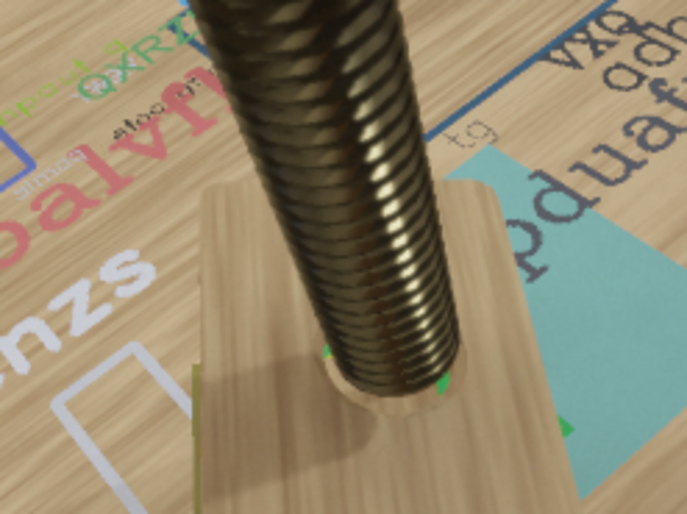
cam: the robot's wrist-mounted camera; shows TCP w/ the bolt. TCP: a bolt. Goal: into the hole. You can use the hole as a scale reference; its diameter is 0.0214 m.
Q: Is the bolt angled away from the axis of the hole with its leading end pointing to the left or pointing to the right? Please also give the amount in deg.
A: right, 16 deg

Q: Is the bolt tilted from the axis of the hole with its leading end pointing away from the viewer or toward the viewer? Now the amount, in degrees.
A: away, 8 deg

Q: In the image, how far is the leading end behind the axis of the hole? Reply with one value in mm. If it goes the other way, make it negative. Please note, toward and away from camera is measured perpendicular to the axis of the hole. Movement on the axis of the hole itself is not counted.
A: -5.5

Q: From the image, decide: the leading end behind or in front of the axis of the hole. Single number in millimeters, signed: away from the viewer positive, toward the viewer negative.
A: -5.5

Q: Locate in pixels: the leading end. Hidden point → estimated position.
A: [396, 343]

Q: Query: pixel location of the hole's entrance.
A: [389, 351]

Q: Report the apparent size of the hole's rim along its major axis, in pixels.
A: 132 px

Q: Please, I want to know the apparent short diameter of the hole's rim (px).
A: 105 px

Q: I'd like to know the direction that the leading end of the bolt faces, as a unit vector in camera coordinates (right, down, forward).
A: [0.31, 0.54, 0.78]

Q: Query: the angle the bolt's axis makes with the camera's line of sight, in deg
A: 32 deg

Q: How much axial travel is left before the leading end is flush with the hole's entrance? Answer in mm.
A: 10.4 mm

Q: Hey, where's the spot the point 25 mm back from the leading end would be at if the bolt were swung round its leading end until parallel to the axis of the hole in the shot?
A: [427, 238]

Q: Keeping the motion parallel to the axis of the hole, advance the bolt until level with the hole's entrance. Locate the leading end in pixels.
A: [385, 378]
